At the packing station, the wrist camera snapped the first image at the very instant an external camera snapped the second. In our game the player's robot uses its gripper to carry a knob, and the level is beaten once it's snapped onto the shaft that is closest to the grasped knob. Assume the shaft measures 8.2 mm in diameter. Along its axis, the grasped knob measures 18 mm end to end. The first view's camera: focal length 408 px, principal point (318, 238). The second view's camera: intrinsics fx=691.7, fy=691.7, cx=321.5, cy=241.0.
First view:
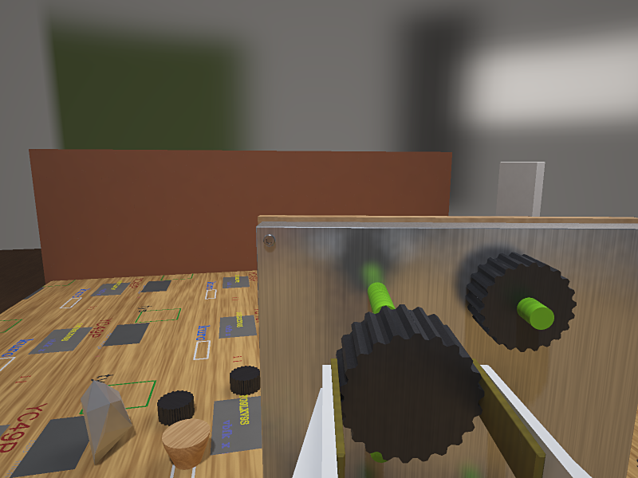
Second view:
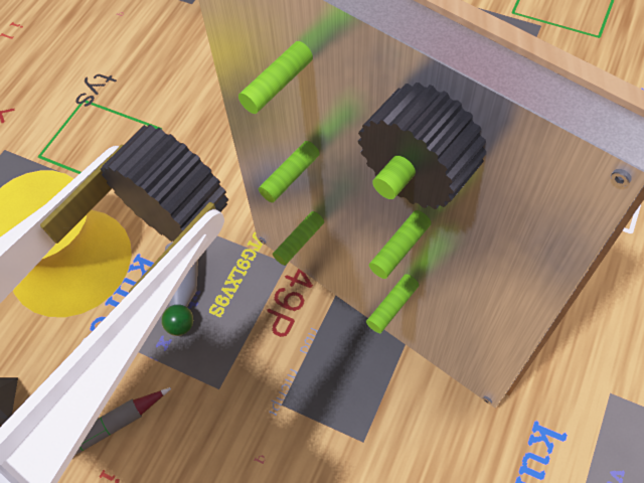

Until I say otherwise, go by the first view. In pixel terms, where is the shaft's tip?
(385, 316)

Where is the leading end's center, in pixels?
(397, 362)

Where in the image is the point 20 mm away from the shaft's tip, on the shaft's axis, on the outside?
(394, 340)

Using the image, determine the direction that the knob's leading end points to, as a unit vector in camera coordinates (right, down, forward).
[0.00, -0.22, 0.98]

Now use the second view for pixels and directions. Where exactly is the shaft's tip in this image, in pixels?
(247, 103)

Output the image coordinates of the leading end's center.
(184, 167)

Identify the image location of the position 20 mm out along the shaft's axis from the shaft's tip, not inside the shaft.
(204, 144)

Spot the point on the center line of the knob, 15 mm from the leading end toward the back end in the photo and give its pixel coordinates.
(151, 202)

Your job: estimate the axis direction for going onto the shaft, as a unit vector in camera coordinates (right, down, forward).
[0.63, -0.69, 0.36]

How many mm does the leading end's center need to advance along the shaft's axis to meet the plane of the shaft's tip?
29.1 mm

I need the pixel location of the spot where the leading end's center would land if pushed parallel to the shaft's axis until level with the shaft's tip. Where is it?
(247, 107)

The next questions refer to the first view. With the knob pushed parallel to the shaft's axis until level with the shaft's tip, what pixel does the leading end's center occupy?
(384, 322)

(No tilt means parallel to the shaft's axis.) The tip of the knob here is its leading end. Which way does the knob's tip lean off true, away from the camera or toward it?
Toward

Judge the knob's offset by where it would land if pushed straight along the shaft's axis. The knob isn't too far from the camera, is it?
Yes, it is.

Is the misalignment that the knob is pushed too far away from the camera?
Yes
